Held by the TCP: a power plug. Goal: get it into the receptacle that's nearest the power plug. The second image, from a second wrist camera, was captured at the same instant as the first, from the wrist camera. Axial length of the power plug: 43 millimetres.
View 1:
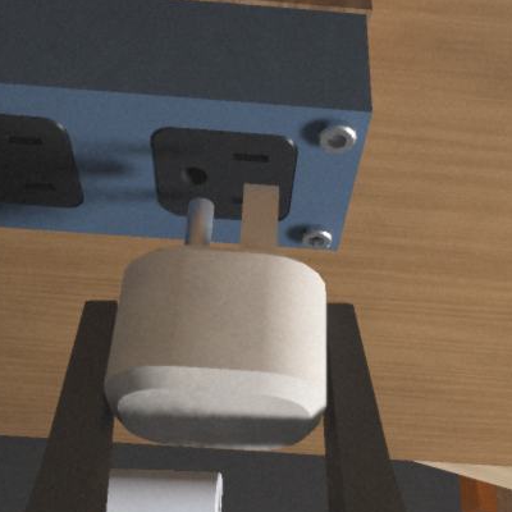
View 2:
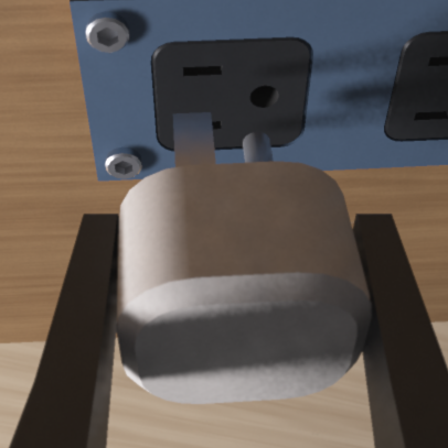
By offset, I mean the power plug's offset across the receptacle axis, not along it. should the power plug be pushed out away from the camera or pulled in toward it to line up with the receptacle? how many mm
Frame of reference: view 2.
pulled in toward the camera, 2 mm

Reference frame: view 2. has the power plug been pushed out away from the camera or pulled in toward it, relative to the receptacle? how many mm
pushed out away from the camera, 2 mm

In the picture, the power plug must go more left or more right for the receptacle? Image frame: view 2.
More right

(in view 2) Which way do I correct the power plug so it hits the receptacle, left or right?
right

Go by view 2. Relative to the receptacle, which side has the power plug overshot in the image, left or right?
Left
